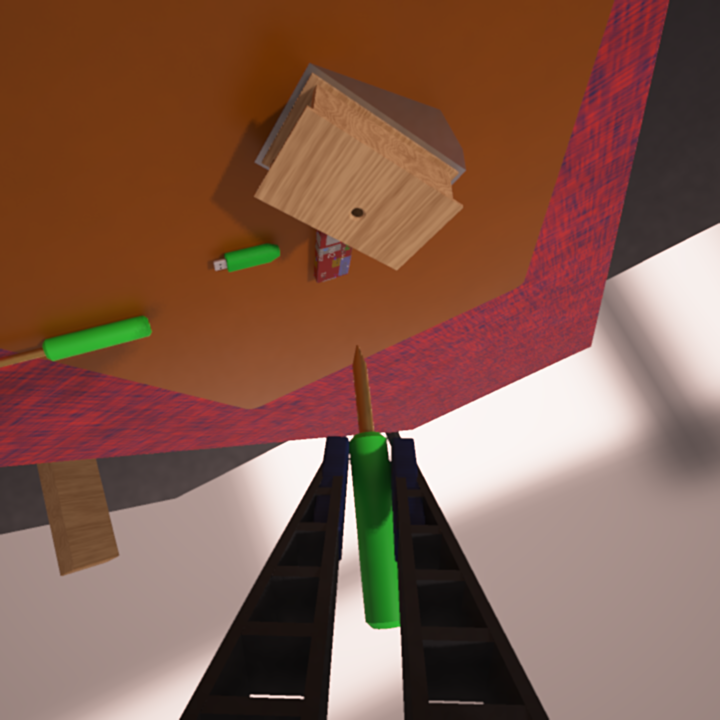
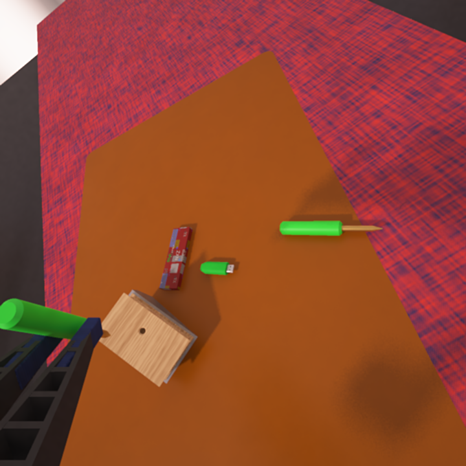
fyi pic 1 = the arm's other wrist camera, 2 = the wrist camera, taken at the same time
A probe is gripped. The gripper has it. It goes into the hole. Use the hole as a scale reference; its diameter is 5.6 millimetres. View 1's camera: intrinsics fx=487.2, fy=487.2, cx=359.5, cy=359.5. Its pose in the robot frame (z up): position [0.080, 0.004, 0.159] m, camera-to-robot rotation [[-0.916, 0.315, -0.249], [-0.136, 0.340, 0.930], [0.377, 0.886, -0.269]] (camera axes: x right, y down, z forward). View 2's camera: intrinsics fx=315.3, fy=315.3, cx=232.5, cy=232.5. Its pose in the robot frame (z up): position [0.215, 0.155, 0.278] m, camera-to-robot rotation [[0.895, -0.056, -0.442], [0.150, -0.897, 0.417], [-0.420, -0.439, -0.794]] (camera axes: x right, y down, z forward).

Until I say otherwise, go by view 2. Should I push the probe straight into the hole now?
No. Swing the probe's rear end 14° toward the bottom of the picture and 4° to the near side, pivoting on its tip. Move the probe 4 mm toward the bottom of the picture and 1 mm to the near side. Then push it straight in.
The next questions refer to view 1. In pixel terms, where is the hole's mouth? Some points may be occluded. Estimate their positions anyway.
[357, 214]
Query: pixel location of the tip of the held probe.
[357, 345]
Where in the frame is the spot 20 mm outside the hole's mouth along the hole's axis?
[355, 246]
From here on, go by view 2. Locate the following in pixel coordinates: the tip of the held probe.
[110, 335]
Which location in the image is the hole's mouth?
[142, 330]
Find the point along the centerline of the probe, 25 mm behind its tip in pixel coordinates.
[90, 331]
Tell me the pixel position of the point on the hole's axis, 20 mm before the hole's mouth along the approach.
[135, 333]
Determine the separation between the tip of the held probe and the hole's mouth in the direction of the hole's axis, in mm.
68
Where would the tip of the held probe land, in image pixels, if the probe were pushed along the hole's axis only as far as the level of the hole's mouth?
[140, 326]
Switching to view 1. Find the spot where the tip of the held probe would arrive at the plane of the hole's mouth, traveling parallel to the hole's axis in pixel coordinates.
[361, 220]
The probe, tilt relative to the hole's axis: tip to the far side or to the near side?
Near side
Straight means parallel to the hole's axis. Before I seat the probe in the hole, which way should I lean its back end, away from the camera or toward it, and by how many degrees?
Toward the camera, by 12 degrees.
